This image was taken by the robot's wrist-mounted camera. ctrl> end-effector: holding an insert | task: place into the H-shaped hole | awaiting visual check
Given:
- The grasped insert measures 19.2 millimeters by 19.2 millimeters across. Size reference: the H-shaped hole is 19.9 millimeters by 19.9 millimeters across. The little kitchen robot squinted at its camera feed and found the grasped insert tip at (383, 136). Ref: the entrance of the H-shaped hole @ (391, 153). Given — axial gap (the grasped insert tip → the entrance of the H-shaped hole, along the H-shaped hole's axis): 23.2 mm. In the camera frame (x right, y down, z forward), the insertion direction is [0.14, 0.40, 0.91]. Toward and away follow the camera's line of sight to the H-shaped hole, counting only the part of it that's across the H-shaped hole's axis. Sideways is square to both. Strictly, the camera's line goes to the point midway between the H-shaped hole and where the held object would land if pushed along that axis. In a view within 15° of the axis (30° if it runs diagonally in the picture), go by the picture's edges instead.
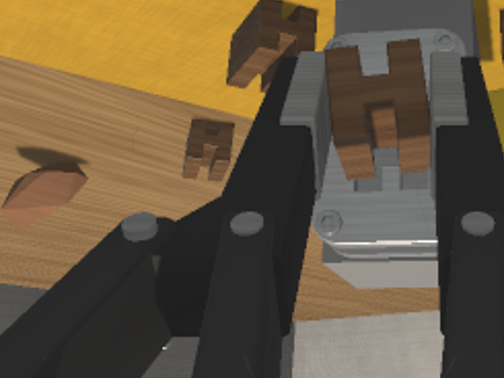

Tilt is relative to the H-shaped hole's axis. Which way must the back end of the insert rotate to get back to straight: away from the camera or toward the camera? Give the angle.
Away from the camera, 7°

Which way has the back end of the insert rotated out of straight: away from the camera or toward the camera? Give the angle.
Toward the camera, 7°

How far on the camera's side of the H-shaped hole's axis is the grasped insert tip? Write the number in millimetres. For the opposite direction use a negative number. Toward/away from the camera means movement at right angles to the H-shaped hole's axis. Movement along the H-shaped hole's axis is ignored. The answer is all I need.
4

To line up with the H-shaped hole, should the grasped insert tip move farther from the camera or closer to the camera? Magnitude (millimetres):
4 mm farther

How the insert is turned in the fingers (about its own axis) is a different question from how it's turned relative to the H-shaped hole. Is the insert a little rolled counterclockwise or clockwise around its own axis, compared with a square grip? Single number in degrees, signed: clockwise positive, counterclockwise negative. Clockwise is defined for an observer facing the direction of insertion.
-7

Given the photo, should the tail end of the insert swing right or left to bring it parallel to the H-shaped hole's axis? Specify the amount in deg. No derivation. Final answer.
5° left

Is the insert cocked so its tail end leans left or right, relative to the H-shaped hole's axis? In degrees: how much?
5° right

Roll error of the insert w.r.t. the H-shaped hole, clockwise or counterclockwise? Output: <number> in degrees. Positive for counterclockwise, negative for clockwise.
7

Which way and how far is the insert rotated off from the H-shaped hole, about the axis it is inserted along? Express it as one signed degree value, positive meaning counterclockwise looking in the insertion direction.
+7°

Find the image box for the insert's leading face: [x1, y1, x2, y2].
[342, 96, 425, 179]

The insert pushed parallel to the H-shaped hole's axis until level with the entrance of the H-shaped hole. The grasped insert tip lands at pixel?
(398, 165)

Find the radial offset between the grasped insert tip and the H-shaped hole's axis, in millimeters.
4

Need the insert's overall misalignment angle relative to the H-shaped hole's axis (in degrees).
9
